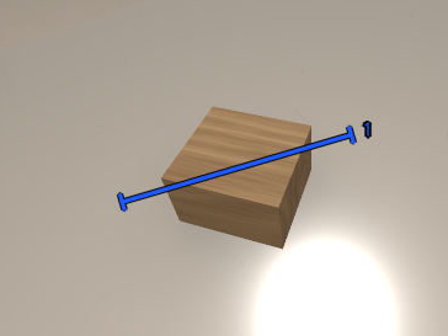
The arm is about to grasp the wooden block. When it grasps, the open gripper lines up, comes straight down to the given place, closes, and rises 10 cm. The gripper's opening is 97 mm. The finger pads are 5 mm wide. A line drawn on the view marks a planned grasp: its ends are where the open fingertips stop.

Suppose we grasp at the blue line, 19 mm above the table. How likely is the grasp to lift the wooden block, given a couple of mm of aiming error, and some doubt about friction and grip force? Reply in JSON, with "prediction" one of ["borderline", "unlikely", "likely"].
{"prediction": "likely"}
